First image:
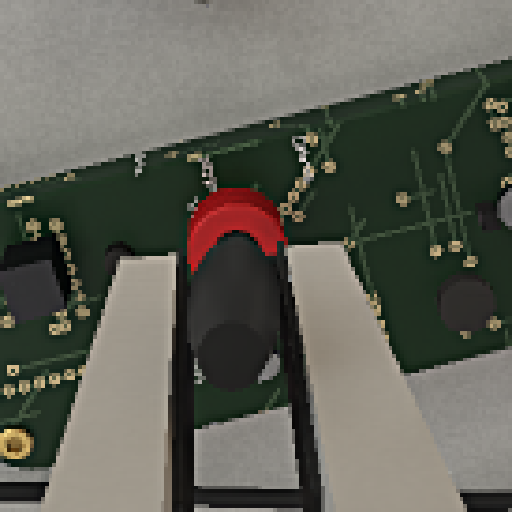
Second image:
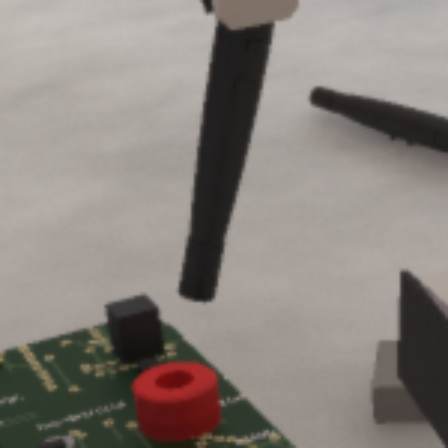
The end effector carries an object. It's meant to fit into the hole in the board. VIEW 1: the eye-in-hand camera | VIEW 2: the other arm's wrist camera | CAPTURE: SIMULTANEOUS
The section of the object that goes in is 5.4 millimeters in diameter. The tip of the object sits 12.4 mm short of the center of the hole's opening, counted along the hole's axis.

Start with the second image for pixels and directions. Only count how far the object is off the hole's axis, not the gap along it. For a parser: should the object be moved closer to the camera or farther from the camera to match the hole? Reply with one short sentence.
It should be moved closer to the camera.
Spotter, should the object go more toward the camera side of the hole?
Yes
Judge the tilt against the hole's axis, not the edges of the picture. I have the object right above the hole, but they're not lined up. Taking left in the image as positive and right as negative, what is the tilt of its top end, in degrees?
-17°
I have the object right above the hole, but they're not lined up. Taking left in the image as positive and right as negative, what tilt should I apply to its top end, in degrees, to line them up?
17°
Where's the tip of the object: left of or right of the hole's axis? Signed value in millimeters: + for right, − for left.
4.9
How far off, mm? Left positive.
-4.9 mm
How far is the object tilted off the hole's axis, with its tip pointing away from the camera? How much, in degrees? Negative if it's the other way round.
-3
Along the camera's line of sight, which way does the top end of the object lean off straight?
Away from the camera
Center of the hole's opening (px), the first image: (237, 252)
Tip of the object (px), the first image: (236, 253)
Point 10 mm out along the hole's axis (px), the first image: (239, 284)
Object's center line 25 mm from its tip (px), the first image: (235, 276)
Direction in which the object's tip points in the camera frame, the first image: [-0.07, 0.00, 1.00]
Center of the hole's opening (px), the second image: (174, 379)
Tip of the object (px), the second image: (196, 295)
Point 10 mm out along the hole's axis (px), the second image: (165, 317)
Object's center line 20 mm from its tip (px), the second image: (220, 163)
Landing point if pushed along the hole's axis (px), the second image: (206, 373)
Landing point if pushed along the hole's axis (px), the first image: (233, 215)
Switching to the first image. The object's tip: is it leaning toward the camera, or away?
away
